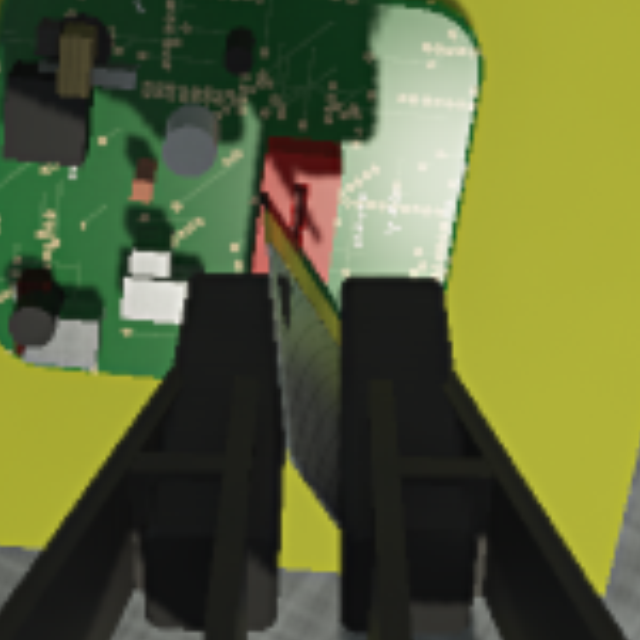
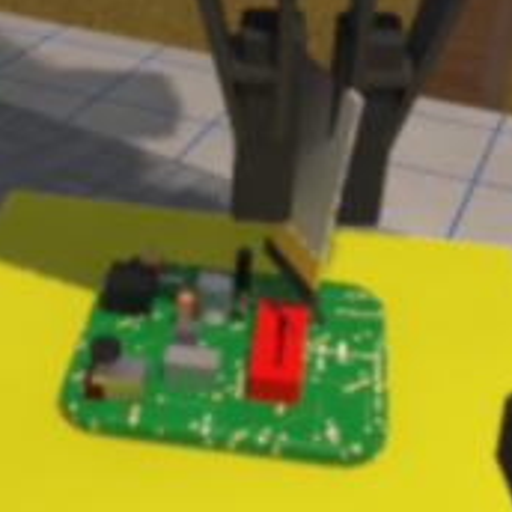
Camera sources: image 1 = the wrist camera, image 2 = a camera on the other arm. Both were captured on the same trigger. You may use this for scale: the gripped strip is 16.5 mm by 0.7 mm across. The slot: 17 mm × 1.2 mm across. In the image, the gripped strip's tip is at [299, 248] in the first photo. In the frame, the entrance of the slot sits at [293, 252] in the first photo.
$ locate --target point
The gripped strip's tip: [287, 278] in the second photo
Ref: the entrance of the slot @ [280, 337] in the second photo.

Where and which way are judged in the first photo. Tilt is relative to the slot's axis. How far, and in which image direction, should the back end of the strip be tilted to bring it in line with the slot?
4° to the left
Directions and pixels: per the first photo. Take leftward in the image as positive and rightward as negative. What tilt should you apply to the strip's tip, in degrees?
-4°
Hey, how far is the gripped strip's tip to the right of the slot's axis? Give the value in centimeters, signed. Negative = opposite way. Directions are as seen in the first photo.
0.1
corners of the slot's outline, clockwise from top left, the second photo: [279, 311], [286, 311], [280, 366], [273, 365]
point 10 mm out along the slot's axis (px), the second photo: [285, 290]
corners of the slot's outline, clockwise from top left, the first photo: [296, 185], [307, 186], [290, 317], [279, 316]
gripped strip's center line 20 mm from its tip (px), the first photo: [315, 362]
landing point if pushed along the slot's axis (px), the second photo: [282, 321]
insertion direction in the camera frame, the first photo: [-0.04, -0.32, 0.95]
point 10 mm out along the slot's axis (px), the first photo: [293, 292]
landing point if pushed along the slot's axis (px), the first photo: [298, 213]
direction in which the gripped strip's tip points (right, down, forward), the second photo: [-0.12, 0.80, 0.58]
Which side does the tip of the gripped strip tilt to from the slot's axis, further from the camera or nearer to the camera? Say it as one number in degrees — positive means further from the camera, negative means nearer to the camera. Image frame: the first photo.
-7
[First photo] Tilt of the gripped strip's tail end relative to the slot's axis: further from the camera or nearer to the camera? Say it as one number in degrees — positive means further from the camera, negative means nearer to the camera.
7
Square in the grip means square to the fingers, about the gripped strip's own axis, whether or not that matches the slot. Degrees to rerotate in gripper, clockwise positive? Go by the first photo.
+29°
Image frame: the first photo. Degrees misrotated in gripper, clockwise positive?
-29°
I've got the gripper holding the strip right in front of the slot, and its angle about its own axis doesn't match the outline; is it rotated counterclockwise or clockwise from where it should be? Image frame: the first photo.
It's rotated 35° counterclockwise from where it should be.
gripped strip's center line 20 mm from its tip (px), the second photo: [307, 185]
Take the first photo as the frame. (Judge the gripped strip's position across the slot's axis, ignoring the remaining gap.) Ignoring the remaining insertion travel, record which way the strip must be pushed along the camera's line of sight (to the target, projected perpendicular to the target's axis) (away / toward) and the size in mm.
Away, 5 mm
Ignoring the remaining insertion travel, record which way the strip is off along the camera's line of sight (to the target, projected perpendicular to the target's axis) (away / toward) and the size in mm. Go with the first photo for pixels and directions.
Toward, 5 mm
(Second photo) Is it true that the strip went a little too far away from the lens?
Yes
